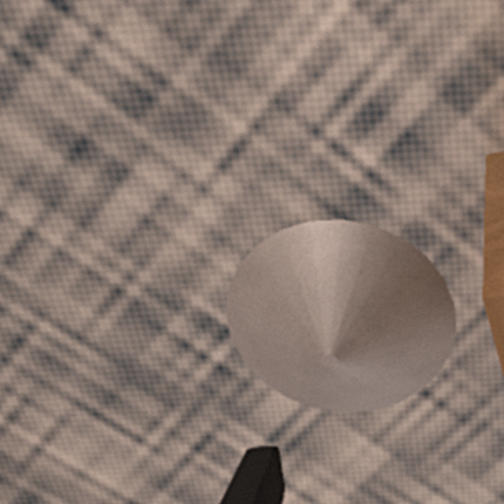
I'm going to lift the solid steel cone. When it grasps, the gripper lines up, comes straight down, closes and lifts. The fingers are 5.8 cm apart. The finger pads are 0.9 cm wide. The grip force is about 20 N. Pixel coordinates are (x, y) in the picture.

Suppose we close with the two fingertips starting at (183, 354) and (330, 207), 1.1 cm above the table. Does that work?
No
